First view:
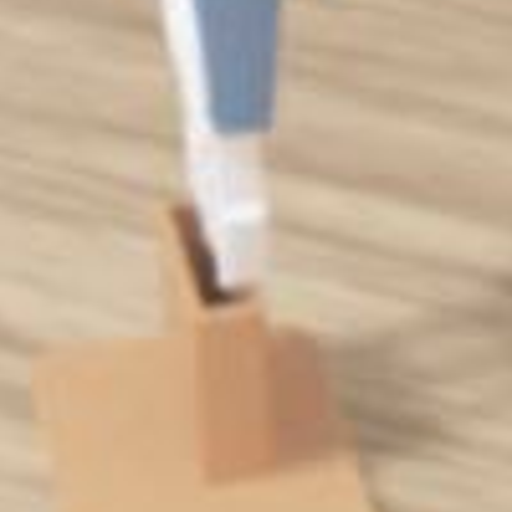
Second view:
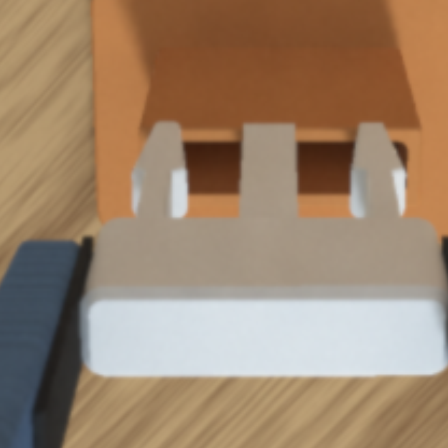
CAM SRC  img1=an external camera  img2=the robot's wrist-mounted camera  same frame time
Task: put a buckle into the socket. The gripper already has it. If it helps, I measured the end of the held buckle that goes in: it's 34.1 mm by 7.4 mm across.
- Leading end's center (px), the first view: (231, 236)
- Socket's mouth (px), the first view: (209, 254)
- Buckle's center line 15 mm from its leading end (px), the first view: (224, 152)
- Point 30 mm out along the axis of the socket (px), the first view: (197, 84)
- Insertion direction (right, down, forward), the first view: [0.04, 0.85, 0.52]
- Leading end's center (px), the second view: (269, 147)
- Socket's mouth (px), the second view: (280, 168)
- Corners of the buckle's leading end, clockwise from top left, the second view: (154, 122), (384, 122), (382, 172), (155, 172)
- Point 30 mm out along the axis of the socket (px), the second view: (282, 285)
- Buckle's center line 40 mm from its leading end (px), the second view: (267, 318)
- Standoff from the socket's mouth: 1.8 mm
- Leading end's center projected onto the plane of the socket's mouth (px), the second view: (269, 142)
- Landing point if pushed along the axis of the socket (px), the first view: (232, 246)
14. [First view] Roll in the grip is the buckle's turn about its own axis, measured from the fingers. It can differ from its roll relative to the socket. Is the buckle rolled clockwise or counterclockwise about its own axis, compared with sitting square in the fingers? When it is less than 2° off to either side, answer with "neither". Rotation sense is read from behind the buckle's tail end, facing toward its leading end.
neither
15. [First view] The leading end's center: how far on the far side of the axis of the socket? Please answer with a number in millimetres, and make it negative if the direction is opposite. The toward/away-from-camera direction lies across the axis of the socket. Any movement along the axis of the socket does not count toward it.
2.0
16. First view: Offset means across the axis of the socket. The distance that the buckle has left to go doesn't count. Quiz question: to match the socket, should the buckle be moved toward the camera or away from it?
Toward it
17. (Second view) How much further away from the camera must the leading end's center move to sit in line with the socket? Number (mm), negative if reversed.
3.9
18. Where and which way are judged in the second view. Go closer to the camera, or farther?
Farther.
